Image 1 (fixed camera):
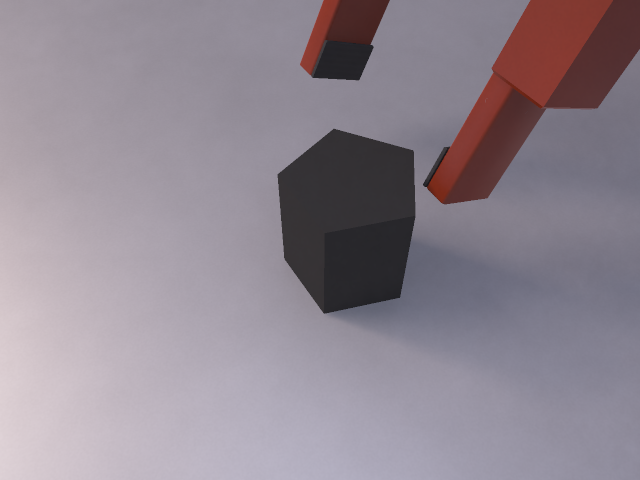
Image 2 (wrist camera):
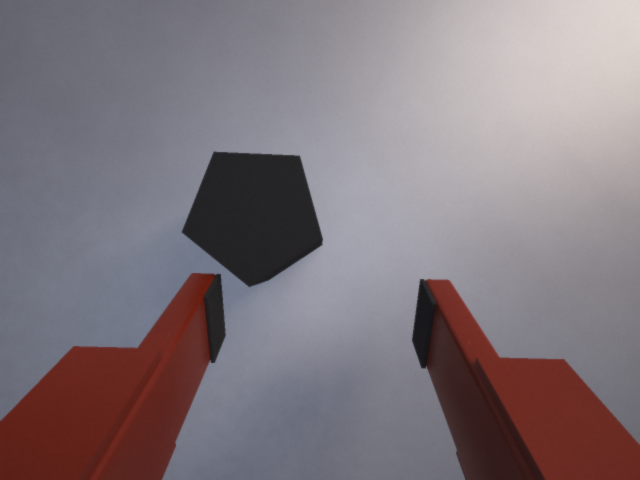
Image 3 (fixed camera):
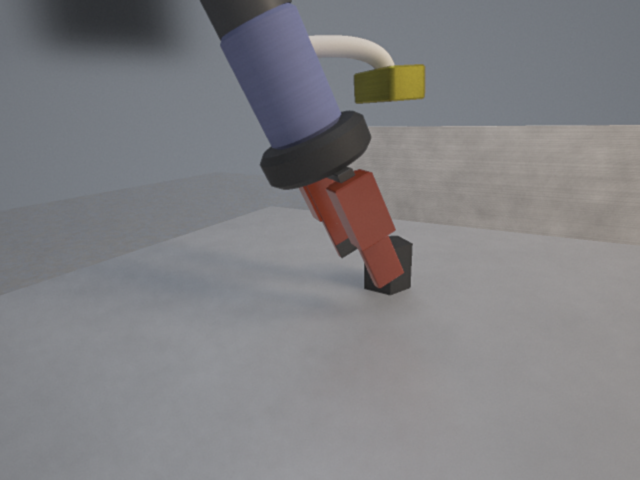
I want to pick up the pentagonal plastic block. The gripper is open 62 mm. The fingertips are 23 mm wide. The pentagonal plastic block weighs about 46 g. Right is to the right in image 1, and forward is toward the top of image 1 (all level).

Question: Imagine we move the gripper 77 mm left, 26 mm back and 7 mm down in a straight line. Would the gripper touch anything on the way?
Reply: Yes.
